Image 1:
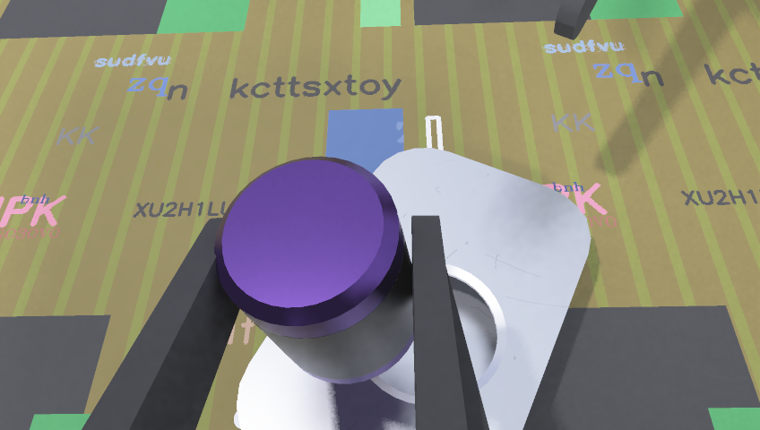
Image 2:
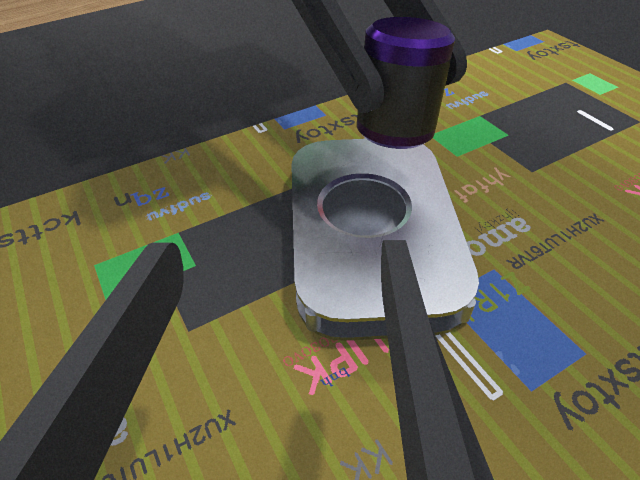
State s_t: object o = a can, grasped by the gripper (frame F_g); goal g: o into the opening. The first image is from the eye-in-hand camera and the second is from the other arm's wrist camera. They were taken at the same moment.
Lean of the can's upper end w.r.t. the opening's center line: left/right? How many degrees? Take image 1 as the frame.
7° left
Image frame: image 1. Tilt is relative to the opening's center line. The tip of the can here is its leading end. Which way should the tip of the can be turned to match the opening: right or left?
Left
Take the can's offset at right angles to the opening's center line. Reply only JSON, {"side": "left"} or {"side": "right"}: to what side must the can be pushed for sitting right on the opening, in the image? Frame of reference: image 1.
{"side": "right"}
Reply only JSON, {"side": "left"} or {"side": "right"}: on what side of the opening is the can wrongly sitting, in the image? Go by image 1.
{"side": "left"}
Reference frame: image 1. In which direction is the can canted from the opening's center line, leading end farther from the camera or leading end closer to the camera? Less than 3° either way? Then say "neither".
Farther
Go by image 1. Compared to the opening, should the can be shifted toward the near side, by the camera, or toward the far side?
Toward the far side, 5.8 mm.
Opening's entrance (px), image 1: (428, 328)
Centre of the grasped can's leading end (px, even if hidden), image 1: (350, 314)
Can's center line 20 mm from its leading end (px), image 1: (327, 274)
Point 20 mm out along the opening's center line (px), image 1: (430, 289)
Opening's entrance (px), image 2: (364, 203)
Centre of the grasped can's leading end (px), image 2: (394, 132)
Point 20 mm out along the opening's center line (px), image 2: (367, 161)
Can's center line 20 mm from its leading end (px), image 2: (402, 79)
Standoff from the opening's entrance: 22.4 mm
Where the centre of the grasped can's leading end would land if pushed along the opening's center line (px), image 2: (388, 179)
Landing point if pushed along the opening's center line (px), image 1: (358, 355)
